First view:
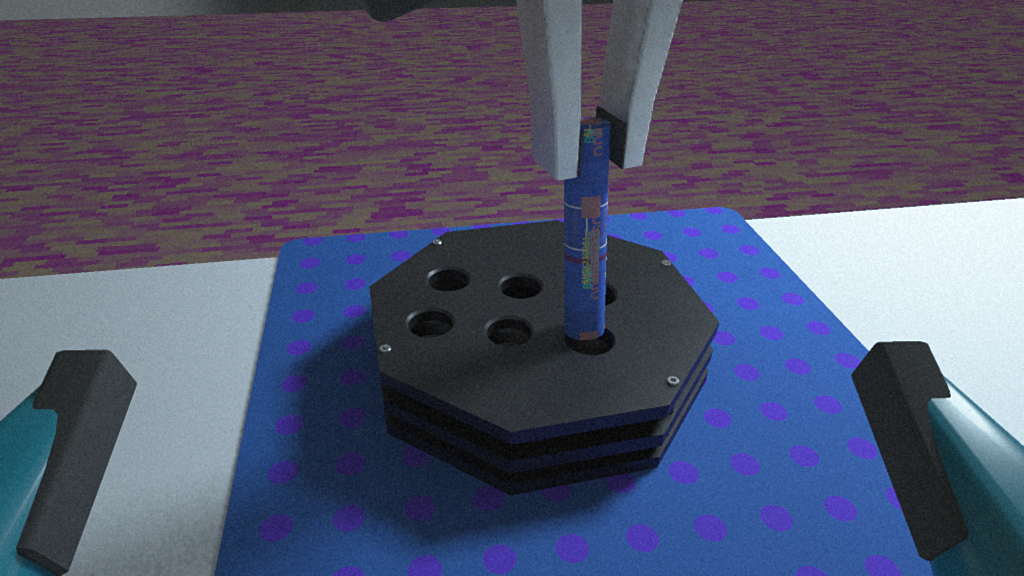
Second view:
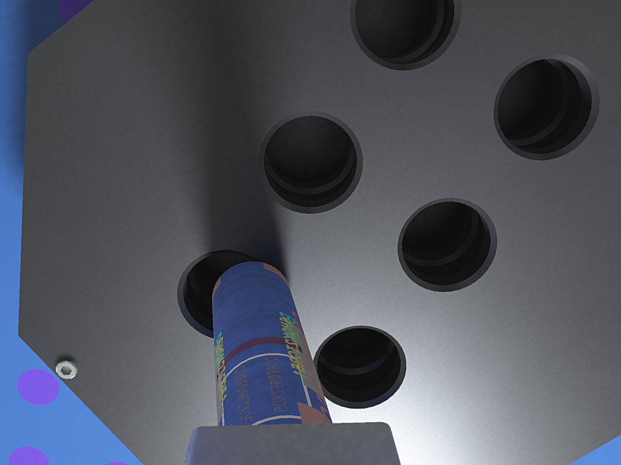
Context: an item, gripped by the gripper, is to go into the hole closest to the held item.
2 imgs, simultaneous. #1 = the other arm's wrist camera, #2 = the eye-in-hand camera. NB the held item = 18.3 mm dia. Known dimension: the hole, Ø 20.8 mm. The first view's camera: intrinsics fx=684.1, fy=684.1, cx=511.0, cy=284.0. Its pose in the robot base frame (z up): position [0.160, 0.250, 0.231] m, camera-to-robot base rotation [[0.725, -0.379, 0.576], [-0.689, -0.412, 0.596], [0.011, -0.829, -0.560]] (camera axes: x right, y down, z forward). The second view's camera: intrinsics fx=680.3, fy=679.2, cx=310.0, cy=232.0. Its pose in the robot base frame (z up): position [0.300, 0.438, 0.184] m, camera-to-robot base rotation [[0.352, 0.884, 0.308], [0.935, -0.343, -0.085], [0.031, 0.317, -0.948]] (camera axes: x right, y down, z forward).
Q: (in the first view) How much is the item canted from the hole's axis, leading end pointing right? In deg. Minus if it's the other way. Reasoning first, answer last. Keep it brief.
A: Leading end at (584, 329)
50 mm back along its center line: (585, 228)
If it were straight, that would be at (592, 234)
The difference has a component of 7.7 px left
At about 2.38 px/mm, that's 7.7 / 2.38 = 3.2 mm
Its rear end leans asin(3.2 / 50) = 4° that way, so its leading end points right
Answer: +4
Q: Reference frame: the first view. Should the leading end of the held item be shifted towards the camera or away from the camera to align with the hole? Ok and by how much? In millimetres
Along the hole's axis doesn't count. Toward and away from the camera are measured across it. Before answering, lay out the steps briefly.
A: The first view: leading end at (584, 329), hole at (590, 338)
The second view: leading end at (251, 298), hole at (226, 296)
Let g be the gap along the axis, d the offset away from the first view's camera, and s the offset to the right in the first view
s ≈ -3.1 mm
In the first view it looks 4.1 mm out along the axis: 0.79 g + 0.62 d = 4.1
In the second view it looks 5.7 mm across the axis (right is positive): 0.95 d - 0.31 s = 5.7
Solving: g = 1.3 mm, d = 5.0 mm
Answer: 5.0 mm towards
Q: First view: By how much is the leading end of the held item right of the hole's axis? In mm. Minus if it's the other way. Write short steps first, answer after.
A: Leading end at (584, 329), hole at (590, 338)
Gap along the axis ≈ 1.3 mm
Pushed straight in, it lands at (583, 331)
Its miss has a component of 6.8 px left
Scale that way ≈ 2.2 px/mm
Offset = 6.8 / 2.2 = 3.1 mm
Answer: -3.1
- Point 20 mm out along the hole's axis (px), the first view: (593, 303)
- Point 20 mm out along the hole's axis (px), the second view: (218, 335)
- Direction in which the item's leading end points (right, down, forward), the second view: [-0.15, -0.31, 0.94]
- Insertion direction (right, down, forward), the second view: [-0.03, -0.32, 0.95]
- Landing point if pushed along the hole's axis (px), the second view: (252, 295)
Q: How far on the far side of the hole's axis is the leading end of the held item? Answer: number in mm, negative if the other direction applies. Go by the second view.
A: -1.1
